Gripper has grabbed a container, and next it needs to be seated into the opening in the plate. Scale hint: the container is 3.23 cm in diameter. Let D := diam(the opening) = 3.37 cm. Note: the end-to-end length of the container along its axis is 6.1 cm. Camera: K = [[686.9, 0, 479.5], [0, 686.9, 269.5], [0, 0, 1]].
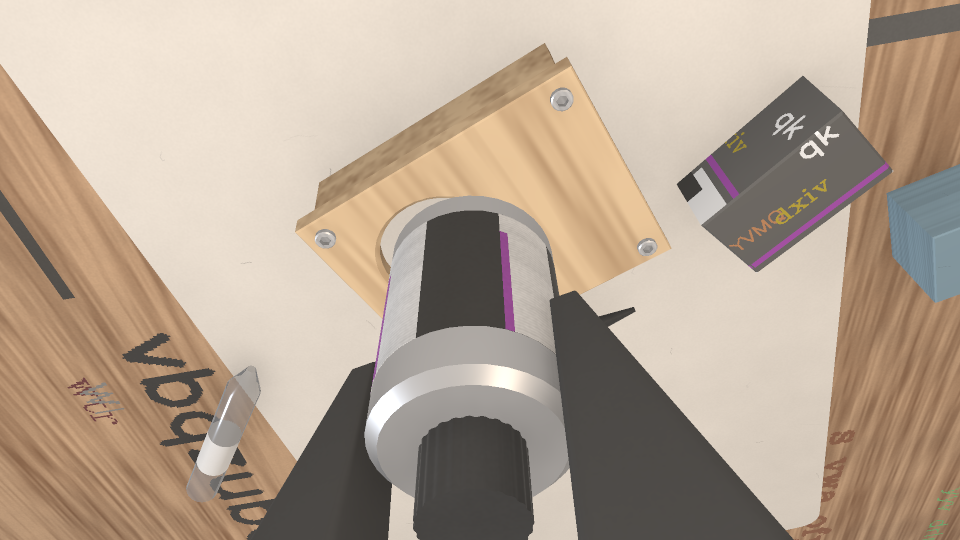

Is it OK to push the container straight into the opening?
No. Swing the container's rear end 4.5 degrees right and 2.8 degrees to the far side, pivoting on its leading end. Move the container 7 mm left and 25 mm to the far side. Then slide it straight in.
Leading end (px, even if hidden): [472, 259]
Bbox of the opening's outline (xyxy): [379, 200, 505, 301]
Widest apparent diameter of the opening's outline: 126 px
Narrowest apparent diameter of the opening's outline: 100 px
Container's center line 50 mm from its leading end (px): [473, 457]
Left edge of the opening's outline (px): [380, 260]
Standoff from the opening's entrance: 35 mm
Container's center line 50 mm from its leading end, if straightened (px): [500, 465]
